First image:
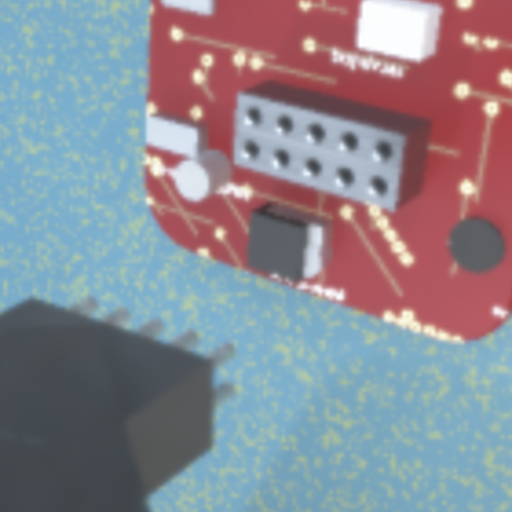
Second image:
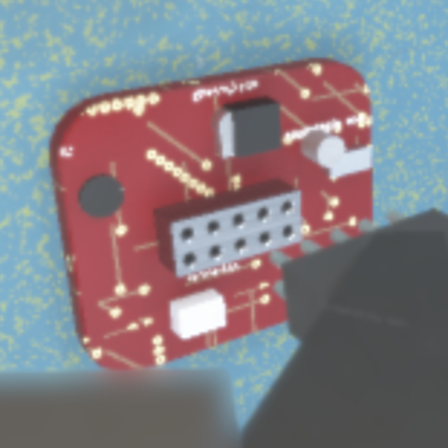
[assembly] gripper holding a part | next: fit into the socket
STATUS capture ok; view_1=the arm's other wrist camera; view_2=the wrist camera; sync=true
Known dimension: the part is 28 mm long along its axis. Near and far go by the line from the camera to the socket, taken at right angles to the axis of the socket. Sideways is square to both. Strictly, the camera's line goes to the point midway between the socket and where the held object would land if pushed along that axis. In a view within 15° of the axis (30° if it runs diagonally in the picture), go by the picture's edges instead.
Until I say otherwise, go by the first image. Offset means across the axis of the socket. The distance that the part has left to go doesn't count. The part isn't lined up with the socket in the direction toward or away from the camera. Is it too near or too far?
Too far
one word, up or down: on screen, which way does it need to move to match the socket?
up
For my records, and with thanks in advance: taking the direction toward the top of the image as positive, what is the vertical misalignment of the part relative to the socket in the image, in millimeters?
-11.5 mm
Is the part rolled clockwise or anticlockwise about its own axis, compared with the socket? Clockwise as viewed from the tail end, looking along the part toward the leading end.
anticlockwise
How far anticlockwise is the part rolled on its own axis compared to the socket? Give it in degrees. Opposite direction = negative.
3
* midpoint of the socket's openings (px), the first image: [314, 150]
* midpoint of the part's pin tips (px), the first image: [158, 344]
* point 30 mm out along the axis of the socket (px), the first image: [186, 217]
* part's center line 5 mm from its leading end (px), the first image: [132, 361]
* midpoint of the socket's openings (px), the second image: [240, 232]
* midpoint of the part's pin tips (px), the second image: [336, 249]
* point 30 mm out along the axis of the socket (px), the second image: [325, 295]
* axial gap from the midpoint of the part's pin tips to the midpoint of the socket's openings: 38.9 mm
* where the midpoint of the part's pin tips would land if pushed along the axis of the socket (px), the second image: [220, 172]
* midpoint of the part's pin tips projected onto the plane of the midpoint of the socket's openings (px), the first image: [323, 240]
